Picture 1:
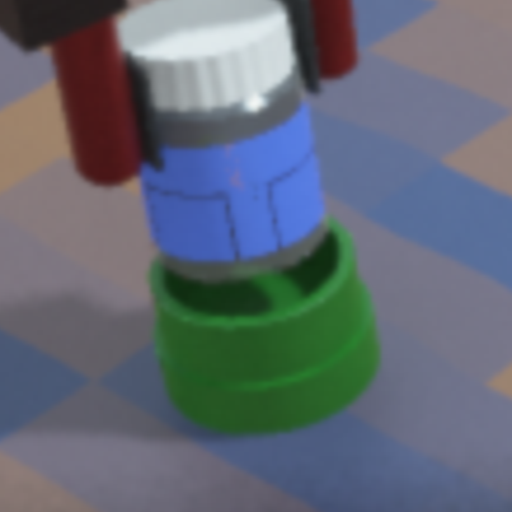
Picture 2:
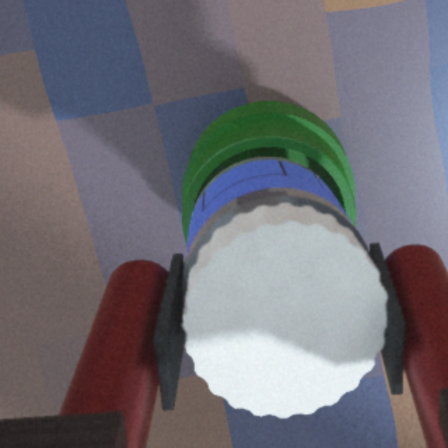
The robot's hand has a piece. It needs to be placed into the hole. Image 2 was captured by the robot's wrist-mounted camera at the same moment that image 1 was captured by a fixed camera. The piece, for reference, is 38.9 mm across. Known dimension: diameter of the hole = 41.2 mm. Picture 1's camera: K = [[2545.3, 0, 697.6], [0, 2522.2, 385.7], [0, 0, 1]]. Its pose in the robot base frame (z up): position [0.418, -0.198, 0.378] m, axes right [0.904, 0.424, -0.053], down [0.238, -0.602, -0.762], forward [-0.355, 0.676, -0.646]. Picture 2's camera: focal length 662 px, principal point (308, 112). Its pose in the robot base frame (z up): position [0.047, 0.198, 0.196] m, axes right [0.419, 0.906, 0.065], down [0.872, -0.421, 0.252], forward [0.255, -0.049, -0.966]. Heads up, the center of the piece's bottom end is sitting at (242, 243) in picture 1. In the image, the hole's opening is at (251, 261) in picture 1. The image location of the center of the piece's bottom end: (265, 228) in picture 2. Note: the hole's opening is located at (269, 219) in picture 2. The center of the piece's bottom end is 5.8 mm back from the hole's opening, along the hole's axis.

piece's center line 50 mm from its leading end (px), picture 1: (203, 42)
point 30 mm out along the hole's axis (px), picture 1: (228, 154)
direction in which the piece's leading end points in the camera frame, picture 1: [0.07, 0.84, 0.53]
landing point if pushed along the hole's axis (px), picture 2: (265, 219)
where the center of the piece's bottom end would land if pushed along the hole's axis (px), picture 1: (246, 263)
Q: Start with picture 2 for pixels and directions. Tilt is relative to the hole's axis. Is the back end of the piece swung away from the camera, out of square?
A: No
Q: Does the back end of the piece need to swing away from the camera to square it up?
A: Yes
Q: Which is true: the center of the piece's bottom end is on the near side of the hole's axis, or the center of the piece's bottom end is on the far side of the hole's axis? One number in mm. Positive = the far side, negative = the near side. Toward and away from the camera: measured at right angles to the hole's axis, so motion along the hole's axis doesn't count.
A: -0.2
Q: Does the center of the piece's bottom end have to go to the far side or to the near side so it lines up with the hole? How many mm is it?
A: far side, 0.2 mm
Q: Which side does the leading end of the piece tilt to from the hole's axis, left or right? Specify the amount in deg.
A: left, 4.1°
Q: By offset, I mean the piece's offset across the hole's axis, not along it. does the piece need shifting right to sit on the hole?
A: yes
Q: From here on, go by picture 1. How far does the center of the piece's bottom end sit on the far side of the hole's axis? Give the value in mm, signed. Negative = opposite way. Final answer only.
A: -0.3
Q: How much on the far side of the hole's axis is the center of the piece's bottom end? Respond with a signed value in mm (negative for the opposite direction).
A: -0.3
